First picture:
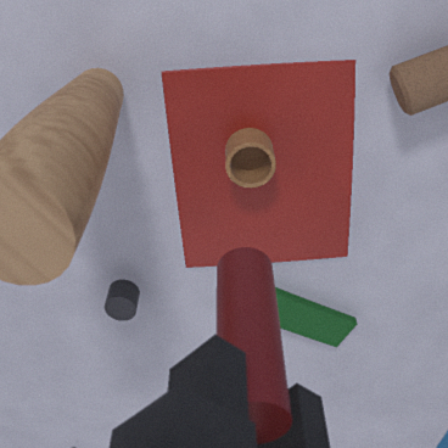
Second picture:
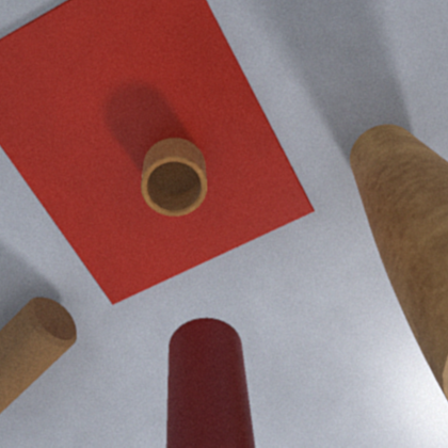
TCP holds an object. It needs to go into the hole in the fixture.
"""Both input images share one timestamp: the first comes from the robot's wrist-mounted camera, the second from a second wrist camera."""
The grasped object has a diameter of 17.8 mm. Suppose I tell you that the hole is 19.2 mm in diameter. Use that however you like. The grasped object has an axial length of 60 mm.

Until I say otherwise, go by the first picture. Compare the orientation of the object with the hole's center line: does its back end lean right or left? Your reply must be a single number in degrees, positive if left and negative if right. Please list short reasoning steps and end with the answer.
Tip at (244, 269)
50 mm back along its center line: (251, 392)
If it were straight, that would be at (251, 392)
The difference has a component of 0.0 px right
At about 4.11 px/mm, that's 0.0 / 4.11 = 0.0 mm
Its back end leans asin(0.0 / 50) = 0° that way
So: 0

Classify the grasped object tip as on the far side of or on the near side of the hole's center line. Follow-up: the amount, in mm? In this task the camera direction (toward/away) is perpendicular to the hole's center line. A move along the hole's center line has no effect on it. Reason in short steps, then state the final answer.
The first picture: tip at (244, 269), hole at (250, 166)
The second picture: tip at (205, 347), hole at (174, 187)
Let g be the gap along the axis, d the offset away from the first picture's camera, and s the offset to the right in the first picture
s ≈ -5.7 mm
In the first picture it looks 32.5 mm out along the axis: 0.45 g + 0.89 d + 0.02 s = 32.5
In the second picture it looks 38.7 mm out along the axis: 0.42 g - 0.78 d + 0.47 s = 38.7
Solving: g = 85.9 mm, d = -6.8 mm
So: near side, 6.8 mm

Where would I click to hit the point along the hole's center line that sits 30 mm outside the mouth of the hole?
(254, 198)

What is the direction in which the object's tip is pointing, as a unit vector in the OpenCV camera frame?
[-0.01, -0.43, 0.90]

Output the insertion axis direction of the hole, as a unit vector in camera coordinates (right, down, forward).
[-0.01, -0.43, 0.90]

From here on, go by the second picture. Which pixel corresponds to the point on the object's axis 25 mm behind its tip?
(209, 424)

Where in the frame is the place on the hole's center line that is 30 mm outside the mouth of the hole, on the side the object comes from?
(173, 227)

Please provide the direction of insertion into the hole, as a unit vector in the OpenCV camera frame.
[-0.01, -0.43, 0.90]

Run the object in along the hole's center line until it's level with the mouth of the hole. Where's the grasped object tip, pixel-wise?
(197, 194)

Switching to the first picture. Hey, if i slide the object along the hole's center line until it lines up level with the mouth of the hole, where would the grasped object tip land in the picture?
(237, 154)
